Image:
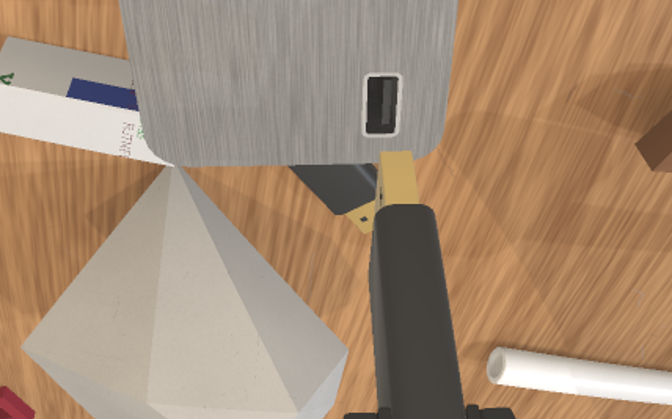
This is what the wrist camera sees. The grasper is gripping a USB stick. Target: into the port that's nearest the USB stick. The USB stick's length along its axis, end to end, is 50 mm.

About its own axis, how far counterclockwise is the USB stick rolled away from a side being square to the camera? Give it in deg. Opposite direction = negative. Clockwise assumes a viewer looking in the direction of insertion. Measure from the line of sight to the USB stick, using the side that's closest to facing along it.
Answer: -9
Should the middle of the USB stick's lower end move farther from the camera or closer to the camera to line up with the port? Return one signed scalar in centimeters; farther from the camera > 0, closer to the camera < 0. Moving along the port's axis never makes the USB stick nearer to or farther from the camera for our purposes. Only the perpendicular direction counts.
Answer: 0.48
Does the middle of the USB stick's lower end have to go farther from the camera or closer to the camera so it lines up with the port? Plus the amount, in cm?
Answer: 0.48 cm farther
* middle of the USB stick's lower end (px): [392, 180]
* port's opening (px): [381, 105]
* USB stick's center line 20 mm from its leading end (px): [405, 291]
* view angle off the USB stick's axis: 45 deg
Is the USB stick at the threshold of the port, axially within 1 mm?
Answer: no
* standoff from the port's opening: 2.24 cm
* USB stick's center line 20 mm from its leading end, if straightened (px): [405, 291]
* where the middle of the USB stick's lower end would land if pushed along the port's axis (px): [380, 83]
